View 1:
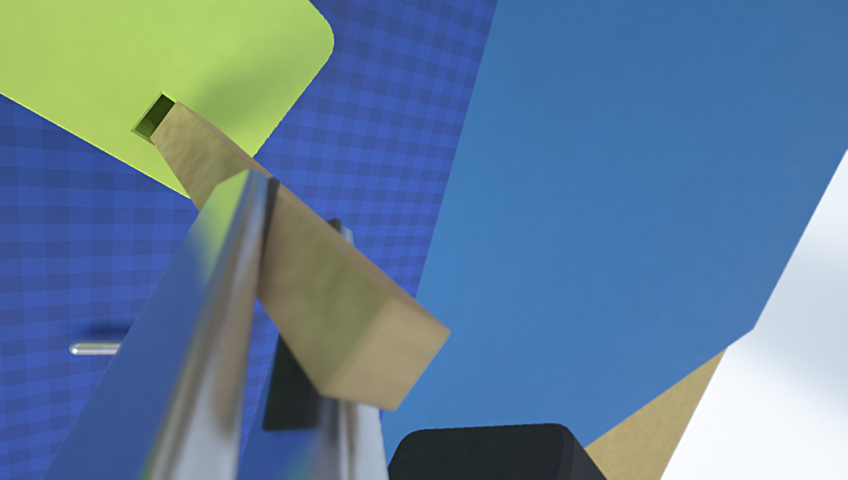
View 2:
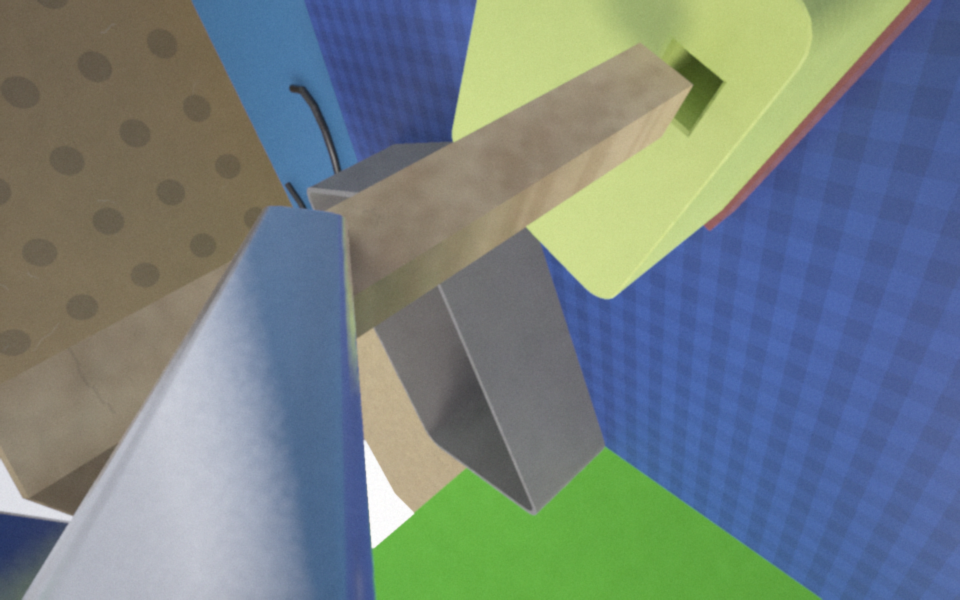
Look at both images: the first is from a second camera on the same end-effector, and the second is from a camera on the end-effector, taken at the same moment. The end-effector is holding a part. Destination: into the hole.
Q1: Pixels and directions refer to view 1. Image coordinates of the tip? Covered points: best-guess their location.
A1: (184, 132)

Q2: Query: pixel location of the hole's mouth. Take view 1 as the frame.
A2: (170, 126)

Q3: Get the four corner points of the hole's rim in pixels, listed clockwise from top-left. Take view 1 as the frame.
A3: (162, 93), (203, 122), (177, 156), (134, 130)

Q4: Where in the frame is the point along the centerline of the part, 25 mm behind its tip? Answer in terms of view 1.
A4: (214, 164)

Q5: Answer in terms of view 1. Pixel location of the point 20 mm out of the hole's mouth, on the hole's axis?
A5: (189, 149)

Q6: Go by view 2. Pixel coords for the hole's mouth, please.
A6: (678, 87)

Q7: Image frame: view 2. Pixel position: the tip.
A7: (653, 89)

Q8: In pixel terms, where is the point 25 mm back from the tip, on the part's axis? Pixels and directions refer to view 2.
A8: (536, 159)

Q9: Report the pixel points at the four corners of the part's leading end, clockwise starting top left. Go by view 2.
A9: (643, 46), (690, 84), (662, 130), (620, 95)

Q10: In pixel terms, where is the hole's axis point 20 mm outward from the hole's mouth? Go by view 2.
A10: (594, 139)

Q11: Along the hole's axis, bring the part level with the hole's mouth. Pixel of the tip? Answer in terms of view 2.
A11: (677, 75)

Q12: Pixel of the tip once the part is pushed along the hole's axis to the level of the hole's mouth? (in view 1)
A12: (179, 125)

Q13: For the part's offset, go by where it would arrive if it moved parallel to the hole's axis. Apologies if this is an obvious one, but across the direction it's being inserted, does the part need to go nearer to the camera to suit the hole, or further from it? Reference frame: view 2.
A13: further

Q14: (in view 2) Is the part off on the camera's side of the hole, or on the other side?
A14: the camera's side

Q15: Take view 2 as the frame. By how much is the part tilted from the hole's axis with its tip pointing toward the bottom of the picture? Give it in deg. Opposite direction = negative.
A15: 0

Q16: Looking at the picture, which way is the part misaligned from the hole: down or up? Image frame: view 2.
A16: Up

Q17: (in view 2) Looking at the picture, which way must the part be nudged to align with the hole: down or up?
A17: Down

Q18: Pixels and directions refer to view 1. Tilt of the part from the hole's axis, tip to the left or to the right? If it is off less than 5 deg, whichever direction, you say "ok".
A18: ok

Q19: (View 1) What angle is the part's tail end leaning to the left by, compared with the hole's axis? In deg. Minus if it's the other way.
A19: 0
